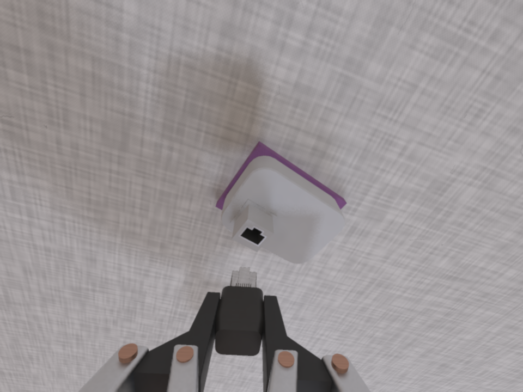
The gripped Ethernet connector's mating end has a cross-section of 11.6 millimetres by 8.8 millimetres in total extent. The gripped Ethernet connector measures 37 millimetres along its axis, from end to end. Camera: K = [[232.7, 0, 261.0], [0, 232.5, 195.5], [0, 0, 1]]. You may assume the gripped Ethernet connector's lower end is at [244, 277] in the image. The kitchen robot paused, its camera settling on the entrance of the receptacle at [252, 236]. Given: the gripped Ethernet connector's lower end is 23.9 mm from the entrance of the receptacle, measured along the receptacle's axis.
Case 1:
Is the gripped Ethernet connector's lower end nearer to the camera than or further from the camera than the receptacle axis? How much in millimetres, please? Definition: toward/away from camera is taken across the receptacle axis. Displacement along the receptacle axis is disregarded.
5.9 mm further
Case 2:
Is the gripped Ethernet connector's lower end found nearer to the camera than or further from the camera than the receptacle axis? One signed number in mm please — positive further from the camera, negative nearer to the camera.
5.9
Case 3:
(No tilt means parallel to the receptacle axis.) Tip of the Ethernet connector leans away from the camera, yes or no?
Yes
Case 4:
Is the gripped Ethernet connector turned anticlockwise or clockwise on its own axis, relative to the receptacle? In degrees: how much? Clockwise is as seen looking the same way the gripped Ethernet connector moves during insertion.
29.8 deg anticlockwise
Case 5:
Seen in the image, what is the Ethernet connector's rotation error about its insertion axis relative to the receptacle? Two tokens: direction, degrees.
anticlockwise 29.8
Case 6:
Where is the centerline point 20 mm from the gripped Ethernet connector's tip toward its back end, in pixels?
[241, 306]
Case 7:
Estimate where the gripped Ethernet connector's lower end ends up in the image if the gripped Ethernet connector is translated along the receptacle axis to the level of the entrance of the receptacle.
[246, 244]
